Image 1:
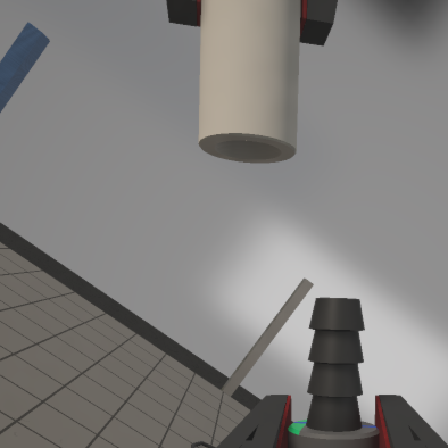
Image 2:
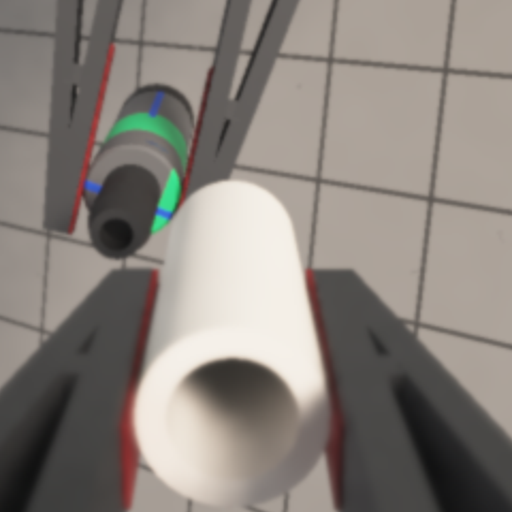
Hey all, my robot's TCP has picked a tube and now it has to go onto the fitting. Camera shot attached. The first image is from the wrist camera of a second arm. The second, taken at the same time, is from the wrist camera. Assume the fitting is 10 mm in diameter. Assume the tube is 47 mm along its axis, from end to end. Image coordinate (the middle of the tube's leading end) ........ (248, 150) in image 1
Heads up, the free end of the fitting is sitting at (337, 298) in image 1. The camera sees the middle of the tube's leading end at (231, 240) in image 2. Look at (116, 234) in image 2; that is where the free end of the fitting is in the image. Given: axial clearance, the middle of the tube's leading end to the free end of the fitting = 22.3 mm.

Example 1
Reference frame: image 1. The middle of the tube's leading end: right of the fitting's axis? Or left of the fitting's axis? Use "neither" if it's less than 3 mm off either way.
left

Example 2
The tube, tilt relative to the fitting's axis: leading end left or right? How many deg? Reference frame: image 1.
0°

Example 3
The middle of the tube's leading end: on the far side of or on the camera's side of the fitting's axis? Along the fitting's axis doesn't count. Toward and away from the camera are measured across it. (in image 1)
camera's side

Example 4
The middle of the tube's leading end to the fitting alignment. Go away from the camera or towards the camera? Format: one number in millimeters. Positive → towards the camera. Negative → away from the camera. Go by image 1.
-9.0

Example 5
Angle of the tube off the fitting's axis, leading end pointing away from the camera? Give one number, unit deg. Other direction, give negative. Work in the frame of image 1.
+1

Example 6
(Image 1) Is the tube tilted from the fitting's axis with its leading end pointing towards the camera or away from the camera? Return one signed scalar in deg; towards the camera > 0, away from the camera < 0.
-1
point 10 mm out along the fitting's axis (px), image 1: (339, 241)
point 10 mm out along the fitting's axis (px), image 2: (108, 256)
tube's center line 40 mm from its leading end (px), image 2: (232, 379)
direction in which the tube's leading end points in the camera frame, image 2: [0.01, -0.22, 0.97]
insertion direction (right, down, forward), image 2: [0.01, -0.24, 0.97]
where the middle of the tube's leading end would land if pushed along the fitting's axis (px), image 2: (231, 192)
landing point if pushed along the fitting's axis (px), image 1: (244, 293)
